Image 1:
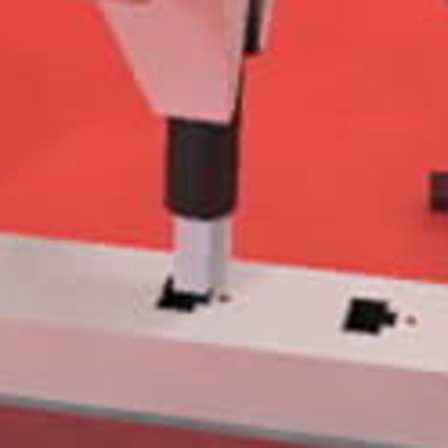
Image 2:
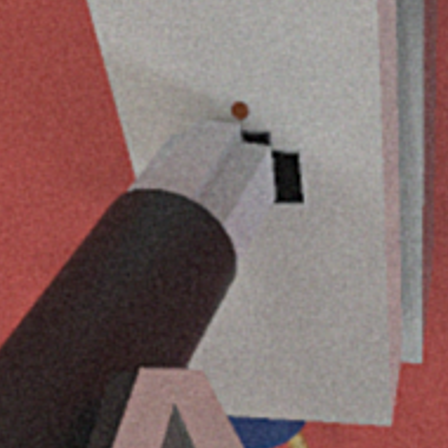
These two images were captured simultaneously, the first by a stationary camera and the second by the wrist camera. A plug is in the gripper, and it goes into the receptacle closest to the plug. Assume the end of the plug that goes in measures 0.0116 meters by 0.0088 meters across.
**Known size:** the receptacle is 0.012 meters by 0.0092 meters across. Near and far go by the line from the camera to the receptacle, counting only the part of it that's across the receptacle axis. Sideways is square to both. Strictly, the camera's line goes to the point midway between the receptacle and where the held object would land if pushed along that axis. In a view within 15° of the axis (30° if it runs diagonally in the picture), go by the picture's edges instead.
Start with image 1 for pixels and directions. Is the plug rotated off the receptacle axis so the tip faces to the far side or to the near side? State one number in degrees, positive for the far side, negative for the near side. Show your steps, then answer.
Tip at [197, 280]
30 mm back along its center line: [203, 132]
If it were straight, that would be at [198, 139]
The difference has a component of 8.7 px to the far side
At about 2.62 px/mm, that's 8.7 / 2.62 = 3.3 mm
Its tail end leans asin(3.3 / 30) = 6° that way, so its tip points to the near side
=> -6

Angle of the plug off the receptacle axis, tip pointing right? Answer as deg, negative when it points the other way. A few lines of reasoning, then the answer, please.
Tip at [197, 280]
30 mm back along its center line: [203, 132]
If it were straight, that would be at [198, 139]
The difference has a component of 5.3 px right
At about 5.42 px/mm, that's 5.3 / 5.42 = 1.0 mm
Its tail end leans asin(1.0 / 30) = 2° that way, so its tip points left
=> -2

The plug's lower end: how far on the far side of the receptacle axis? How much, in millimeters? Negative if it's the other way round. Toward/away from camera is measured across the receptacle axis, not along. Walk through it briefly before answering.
Image 1: tip at [197, 280], receptacle at [180, 294]
Image 2: tip at [224, 165], receptacle at [251, 177]
Let g be the gap along the axis, d the offset away from image 1's camera, and s the offset to the right in image 1
s ≈ 3.2 mm
In image 1 it looks 2.6 mm out along the axis: 0.85 g + 0.53 d = 2.6
In image 2 it looks -3.2 mm across the axis (right is positive): -0.79 d - 0.61 s = -3.2
Solving: g = 2.1 mm, d = 1.6 mm
=> +1.6

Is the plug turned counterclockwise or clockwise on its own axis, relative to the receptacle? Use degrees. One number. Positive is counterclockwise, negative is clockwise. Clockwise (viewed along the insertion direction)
-3
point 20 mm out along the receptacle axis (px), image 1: [180, 201]
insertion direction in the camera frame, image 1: [0.02, 0.90, 0.44]
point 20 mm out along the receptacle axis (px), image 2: [208, 288]
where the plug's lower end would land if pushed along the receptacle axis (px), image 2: [228, 155]
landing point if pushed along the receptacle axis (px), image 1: [197, 289]
